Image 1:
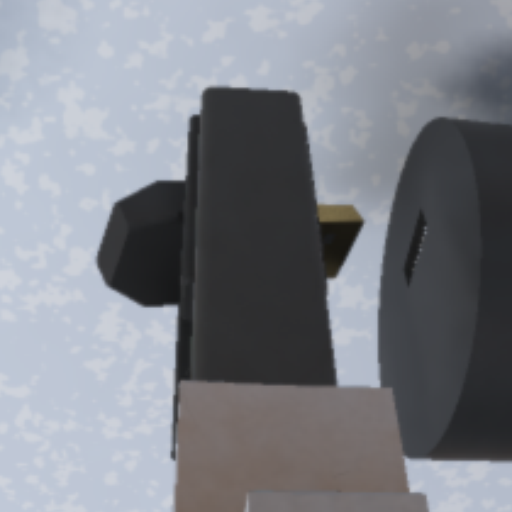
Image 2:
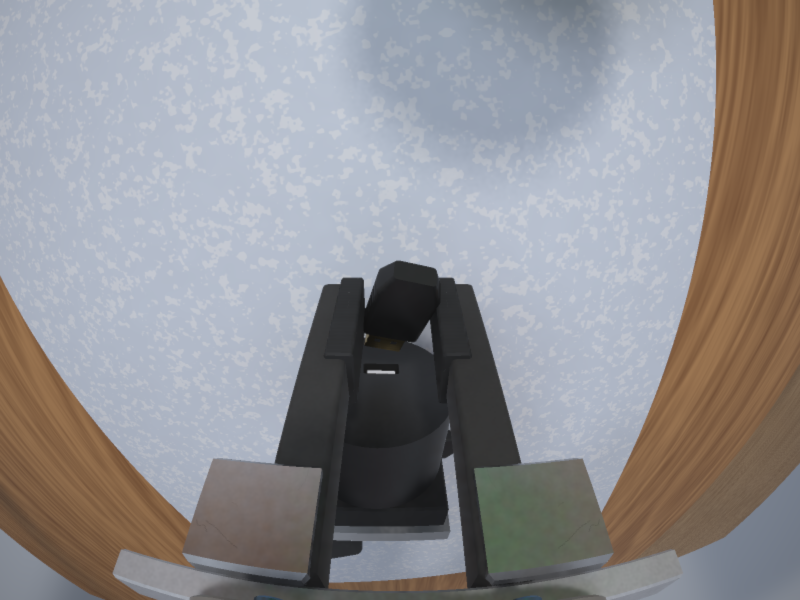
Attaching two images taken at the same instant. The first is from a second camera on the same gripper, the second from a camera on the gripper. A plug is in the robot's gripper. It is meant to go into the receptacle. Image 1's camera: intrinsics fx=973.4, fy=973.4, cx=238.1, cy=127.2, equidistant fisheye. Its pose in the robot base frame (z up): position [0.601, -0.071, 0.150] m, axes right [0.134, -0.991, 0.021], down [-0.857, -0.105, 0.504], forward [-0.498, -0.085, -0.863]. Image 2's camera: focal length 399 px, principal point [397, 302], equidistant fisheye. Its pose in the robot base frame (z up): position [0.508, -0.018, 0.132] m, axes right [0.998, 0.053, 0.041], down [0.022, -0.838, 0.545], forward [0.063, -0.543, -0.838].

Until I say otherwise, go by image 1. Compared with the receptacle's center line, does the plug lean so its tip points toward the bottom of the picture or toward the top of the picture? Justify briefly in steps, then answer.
Tip at [344, 241]
30 mm back along its center line: [176, 244]
If it were straight, that would be at [155, 223]
The difference has a component of 17.7 px toward the bottom of the picture
At about 6.7 px/mm, that's 17.7 / 6.7 = 2.6 mm
Its back end leans asin(2.6 / 30) = 5° that way, so its tip points toward the top of the picture
=> Up
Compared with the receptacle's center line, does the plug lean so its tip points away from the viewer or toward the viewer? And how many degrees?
26° away
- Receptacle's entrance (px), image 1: [414, 248]
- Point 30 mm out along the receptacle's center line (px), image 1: [229, 231]
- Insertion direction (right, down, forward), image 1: [0.99, 0.11, 0.09]
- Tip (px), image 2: [382, 343]
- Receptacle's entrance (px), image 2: [381, 368]
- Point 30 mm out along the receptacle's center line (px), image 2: [384, 297]
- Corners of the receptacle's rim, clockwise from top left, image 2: [363, 363], [398, 364], [399, 373], [363, 373]
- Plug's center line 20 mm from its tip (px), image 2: [396, 313]
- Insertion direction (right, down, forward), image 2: [-0.05, 0.84, 0.54]
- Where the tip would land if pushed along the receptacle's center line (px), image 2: [381, 368]
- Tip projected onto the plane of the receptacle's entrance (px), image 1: [414, 247]
